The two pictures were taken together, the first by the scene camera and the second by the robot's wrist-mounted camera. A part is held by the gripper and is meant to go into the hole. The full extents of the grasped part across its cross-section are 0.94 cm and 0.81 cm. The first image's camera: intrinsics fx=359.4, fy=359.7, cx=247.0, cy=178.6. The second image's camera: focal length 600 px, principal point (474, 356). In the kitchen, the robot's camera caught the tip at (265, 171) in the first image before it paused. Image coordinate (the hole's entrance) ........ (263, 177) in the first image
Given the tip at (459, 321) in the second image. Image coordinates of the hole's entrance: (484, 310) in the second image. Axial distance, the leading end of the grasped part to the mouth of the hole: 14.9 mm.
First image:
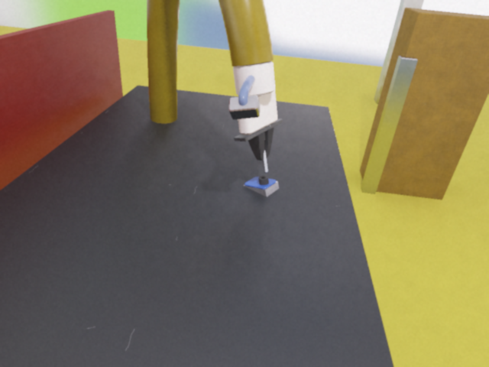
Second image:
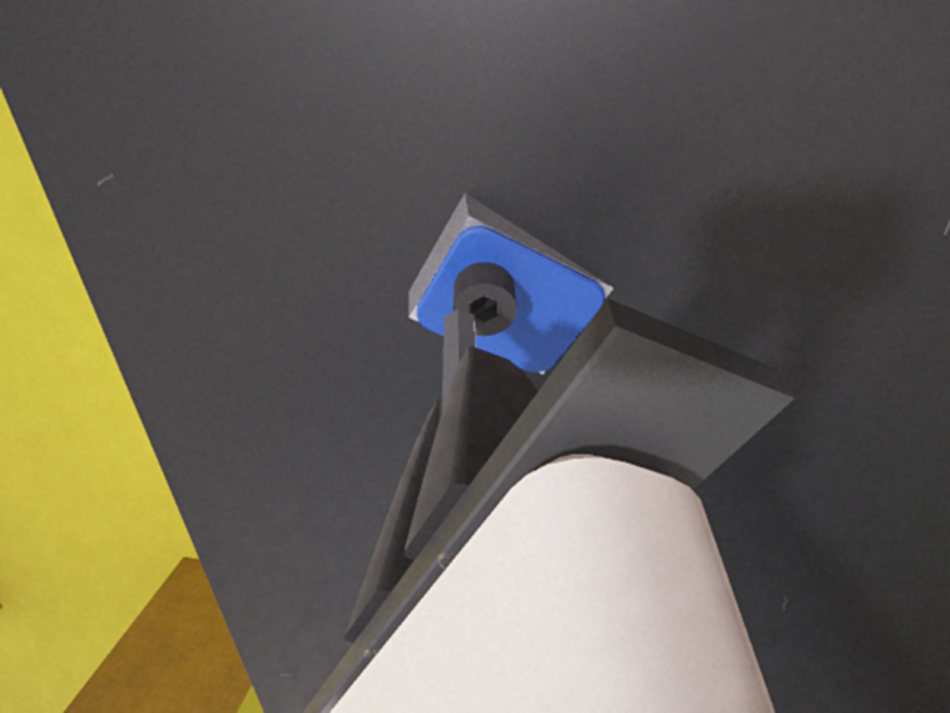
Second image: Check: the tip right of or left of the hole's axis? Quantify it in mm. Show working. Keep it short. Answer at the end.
Tip at (459, 321), hole at (484, 310)
Gap along the axis ≈ 14.9 mm
Pushed straight in, it lands at (460, 291)
Its miss has a component of 23.8 px left
Scale that way ≈ 3.36 px/mm
Offset = 23.8 / 3.36 = 7.1 mm
=> Left, 7.1 mm
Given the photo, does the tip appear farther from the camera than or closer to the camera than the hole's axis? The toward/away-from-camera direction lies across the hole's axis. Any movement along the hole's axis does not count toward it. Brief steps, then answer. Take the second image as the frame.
The second image: tip at (459, 321), hole at (484, 310)
The first image: tip at (265, 171), hole at (263, 177)
Let g be the gap along the axis, d the offset away from the second image's camera, and s the offset to the right in the second image
s ≈ -7.1 mm
In the second image it looks 2.8 mm out along the axis: 0.58 g + 0.81 d + 0.03 s = 2.8
In the first image it looks 10.8 mm out along the axis: 0.93 g + 0.37 d + 0.06 s = 10.8
Solving: g = 14.8 mm, d = -6.9 mm
=> Closer
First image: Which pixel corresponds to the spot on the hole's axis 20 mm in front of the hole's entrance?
(262, 167)
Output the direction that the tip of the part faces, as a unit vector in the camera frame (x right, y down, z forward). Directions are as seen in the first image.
[0.15, 0.91, 0.39]
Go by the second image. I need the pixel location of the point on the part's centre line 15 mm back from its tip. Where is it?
(460, 355)
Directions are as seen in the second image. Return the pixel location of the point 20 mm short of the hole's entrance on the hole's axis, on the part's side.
(485, 353)
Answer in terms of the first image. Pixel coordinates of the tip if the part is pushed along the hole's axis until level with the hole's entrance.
(266, 178)
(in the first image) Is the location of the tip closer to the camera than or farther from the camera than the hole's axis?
Closer
